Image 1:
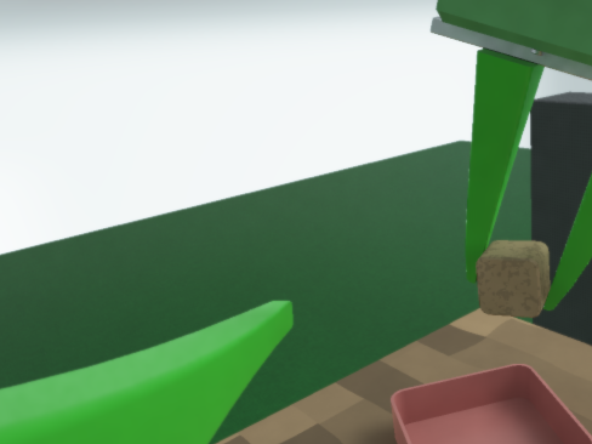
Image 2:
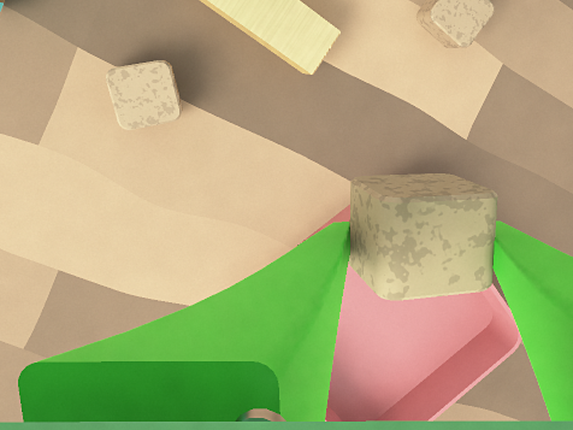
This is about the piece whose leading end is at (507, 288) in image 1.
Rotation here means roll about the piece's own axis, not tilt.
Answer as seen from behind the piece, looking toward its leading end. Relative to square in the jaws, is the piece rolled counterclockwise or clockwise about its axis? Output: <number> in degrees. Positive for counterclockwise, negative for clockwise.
-20
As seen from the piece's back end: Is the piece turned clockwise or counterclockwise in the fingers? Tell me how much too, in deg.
clockwise, 20°
